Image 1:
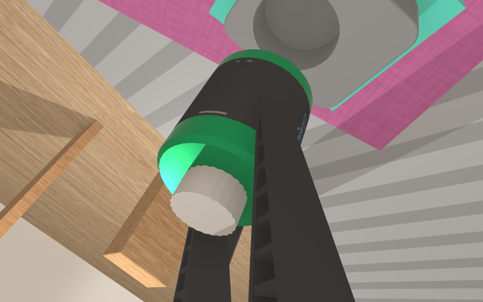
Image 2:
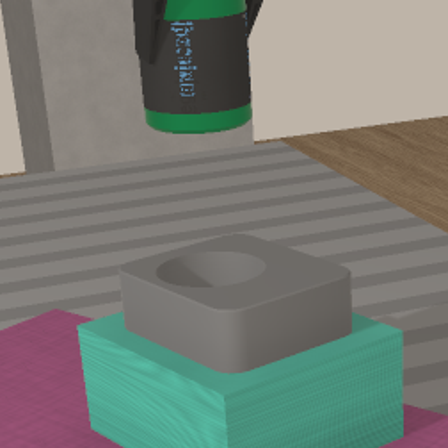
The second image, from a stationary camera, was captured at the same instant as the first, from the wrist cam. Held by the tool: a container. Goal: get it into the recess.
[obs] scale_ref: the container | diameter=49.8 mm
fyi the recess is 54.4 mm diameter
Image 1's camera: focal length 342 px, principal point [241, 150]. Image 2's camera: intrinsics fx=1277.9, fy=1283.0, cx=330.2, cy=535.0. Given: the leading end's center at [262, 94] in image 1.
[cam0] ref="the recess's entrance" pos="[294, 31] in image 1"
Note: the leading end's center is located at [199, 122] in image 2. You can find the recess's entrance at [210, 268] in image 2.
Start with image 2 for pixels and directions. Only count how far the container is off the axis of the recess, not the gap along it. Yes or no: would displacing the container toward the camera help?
Yes
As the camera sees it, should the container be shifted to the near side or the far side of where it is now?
the near side
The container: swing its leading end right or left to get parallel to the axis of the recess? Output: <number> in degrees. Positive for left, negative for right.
0
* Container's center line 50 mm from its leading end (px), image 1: [225, 168]
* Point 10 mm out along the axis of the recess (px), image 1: [290, 39]
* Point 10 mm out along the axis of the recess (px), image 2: [209, 248]
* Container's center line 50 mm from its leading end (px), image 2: [190, 7]
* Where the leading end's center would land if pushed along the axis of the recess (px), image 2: [211, 267]
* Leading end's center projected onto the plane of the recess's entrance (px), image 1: [294, 29]
